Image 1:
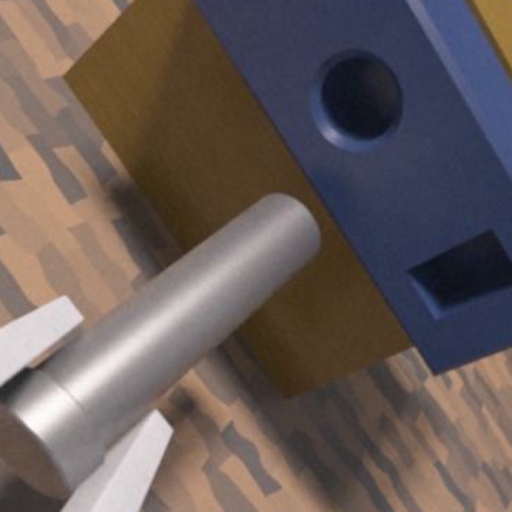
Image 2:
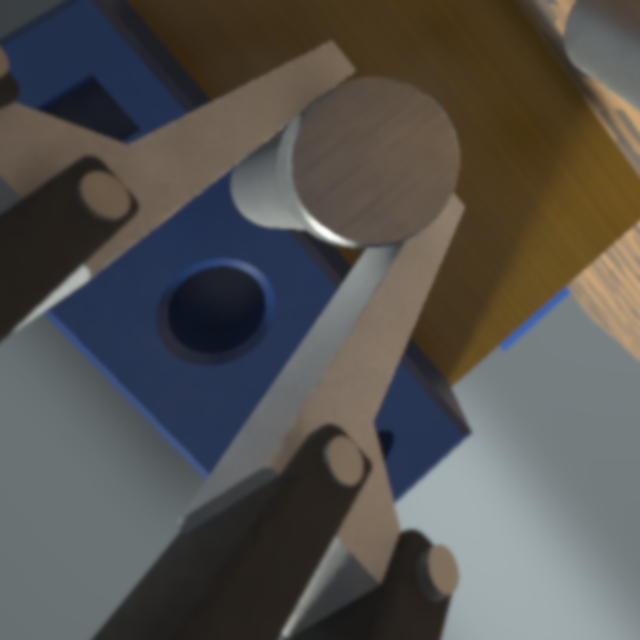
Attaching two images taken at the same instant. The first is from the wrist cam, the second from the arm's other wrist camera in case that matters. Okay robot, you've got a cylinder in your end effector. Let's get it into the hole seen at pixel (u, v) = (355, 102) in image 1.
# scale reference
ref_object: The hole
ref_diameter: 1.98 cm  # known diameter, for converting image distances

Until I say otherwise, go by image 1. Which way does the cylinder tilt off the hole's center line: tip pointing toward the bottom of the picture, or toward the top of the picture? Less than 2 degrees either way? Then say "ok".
up
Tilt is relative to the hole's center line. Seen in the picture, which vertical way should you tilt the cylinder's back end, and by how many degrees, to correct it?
Up, 10°
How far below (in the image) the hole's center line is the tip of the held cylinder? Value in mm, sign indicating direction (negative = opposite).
30
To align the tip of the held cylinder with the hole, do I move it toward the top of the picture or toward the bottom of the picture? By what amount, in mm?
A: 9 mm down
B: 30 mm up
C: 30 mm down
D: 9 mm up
B
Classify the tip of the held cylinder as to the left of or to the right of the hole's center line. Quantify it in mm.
left, 13 mm
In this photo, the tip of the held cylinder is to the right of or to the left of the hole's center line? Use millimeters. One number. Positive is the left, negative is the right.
13
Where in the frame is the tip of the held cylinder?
(287, 228)
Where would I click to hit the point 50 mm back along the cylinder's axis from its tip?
(146, 344)
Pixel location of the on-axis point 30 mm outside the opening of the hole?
(300, 130)
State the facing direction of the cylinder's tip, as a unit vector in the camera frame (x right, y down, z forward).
[0.53, -0.54, 0.66]
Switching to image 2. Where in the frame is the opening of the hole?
(216, 312)
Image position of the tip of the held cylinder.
(280, 181)
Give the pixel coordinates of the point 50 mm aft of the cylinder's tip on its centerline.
(329, 171)
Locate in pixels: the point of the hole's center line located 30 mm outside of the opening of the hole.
(204, 358)
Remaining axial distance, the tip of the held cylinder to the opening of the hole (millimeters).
11 mm
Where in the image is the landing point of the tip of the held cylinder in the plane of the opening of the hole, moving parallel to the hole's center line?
(281, 174)
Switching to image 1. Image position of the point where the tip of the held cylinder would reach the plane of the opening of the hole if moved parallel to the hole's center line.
(306, 214)
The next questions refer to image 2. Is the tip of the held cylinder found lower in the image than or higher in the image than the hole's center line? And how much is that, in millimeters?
higher, 30 mm
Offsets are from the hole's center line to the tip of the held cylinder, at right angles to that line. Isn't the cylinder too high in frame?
Yes
